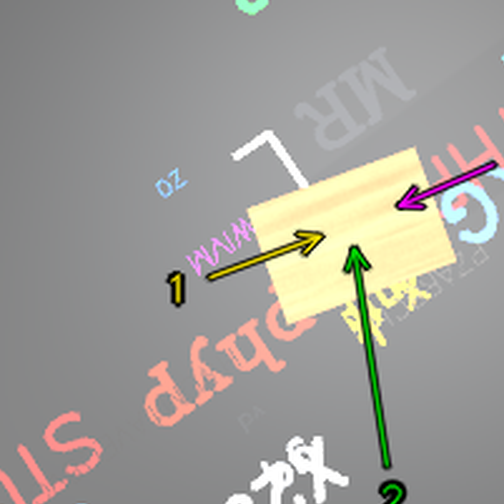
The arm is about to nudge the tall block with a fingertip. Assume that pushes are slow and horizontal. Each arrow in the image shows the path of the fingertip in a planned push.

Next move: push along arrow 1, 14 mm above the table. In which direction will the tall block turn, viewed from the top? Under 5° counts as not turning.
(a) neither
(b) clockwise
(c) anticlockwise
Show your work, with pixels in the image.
The push goes from (209, 277) to (320, 236).
In the image, it goes mostly right.
The center of mass is at (351, 228).
The push's line passes through the center of mass.
Pushing right, through the center of mass, slides it with almost no turn.
Answer: a
